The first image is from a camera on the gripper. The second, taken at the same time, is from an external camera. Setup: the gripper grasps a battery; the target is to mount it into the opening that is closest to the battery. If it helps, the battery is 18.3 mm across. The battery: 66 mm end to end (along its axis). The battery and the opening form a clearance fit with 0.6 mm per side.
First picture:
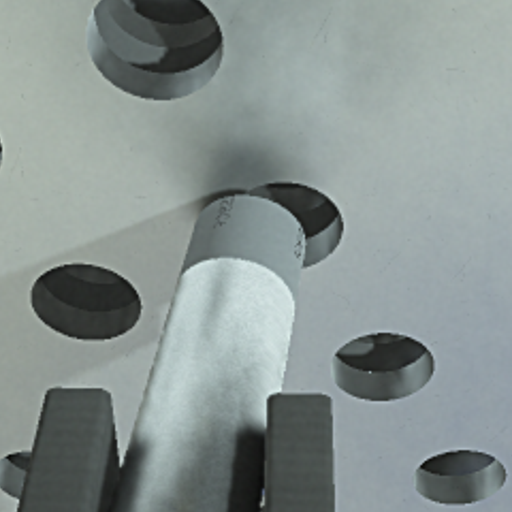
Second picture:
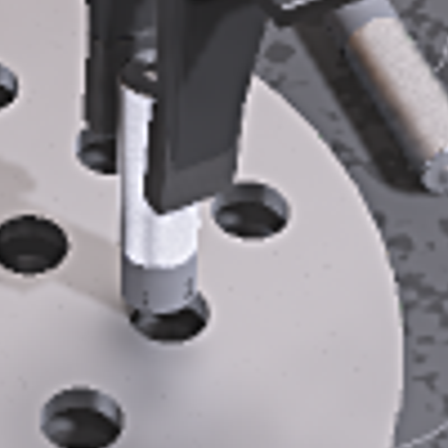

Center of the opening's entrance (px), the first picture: (284, 228)
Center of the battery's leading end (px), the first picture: (250, 237)
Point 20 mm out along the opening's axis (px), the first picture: (282, 317)
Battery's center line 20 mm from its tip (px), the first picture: (228, 327)
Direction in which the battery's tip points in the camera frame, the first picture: [0.12, -0.63, 0.76]
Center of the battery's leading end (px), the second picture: (158, 288)
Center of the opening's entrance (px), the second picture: (168, 312)
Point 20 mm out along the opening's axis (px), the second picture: (173, 255)
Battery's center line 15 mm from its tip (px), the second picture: (158, 241)
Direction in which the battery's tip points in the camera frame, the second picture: [0.03, 0.71, 0.71]
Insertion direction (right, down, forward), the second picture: [-0.01, 0.63, 0.78]
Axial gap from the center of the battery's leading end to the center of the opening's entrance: 2.8 mm
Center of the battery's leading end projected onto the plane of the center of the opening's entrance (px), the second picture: (157, 296)
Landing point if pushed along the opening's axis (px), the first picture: (250, 226)
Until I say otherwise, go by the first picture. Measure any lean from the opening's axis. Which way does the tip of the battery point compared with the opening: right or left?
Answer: Right
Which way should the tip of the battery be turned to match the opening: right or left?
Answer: Left
